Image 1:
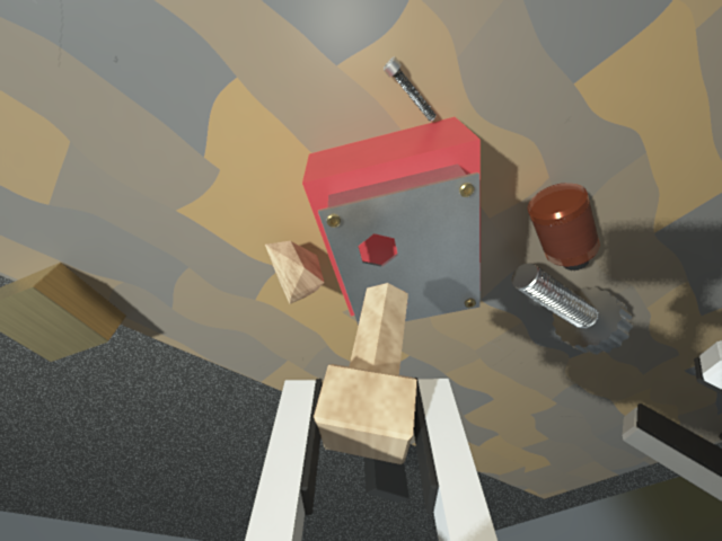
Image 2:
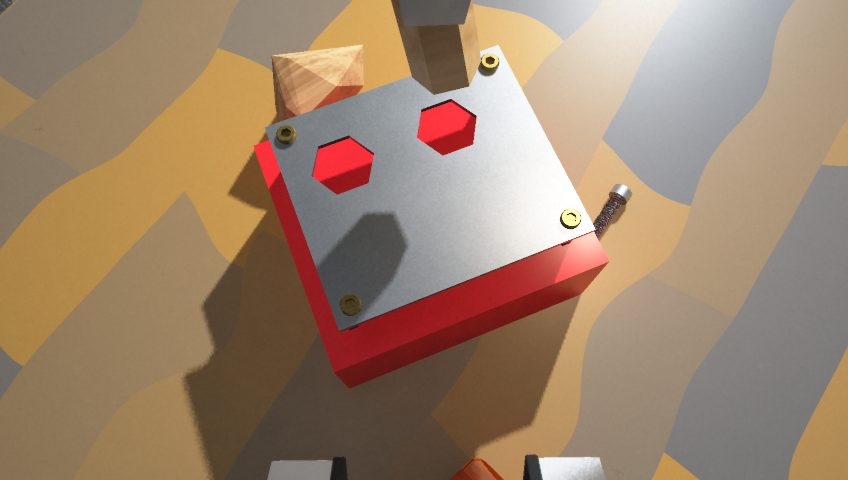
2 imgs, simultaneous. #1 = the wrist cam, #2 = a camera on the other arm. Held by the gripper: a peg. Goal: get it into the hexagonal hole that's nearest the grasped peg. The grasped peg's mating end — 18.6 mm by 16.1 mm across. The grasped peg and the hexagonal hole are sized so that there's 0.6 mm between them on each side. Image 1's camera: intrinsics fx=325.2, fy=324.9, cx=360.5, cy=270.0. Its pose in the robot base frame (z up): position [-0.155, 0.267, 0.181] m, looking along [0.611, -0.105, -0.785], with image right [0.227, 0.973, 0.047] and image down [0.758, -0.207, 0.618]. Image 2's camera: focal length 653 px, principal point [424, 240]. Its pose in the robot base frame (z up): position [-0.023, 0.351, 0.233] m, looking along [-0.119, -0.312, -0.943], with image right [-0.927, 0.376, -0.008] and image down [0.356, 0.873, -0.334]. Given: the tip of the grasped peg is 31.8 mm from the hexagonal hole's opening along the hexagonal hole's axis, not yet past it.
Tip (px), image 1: [386, 298]
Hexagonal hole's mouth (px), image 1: [378, 250]
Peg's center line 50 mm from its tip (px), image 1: [364, 429]
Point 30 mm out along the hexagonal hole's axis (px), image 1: [384, 293]
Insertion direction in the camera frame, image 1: [-0.05, -0.62, 0.78]
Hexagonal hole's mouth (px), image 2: [446, 126]
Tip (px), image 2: [446, 69]
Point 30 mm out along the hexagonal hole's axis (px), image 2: [449, 70]
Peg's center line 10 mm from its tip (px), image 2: [440, 39]
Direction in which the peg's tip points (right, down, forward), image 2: [0.18, 0.51, 0.84]
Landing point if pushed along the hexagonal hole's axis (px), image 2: [444, 129]
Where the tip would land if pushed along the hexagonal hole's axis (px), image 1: [379, 252]

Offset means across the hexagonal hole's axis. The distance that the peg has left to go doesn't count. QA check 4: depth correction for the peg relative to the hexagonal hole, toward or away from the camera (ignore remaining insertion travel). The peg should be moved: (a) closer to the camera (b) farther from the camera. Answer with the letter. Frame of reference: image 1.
a

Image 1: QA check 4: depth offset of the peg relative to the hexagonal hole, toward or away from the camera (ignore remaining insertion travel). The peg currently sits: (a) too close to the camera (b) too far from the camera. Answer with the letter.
b

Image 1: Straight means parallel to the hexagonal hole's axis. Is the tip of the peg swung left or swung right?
It's swung right.

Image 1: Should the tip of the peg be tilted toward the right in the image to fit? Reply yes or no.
no

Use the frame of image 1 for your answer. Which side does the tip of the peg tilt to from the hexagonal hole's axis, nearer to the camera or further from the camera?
Nearer

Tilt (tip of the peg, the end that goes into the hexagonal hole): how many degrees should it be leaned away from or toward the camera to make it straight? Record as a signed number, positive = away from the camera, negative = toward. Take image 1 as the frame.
6.2°

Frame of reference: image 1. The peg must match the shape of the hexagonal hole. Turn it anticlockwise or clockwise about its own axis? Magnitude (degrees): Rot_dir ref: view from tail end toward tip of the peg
Anticlockwise, 12.8°

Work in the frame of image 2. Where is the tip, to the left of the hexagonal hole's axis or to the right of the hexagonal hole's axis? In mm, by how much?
Left, 0.9 mm

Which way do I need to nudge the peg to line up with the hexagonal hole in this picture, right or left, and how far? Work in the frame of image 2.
Right, 0.9 mm

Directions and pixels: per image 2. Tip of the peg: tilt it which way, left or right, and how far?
10.8° to the left

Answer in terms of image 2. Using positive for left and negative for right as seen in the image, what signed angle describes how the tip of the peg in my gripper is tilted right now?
-10.8°
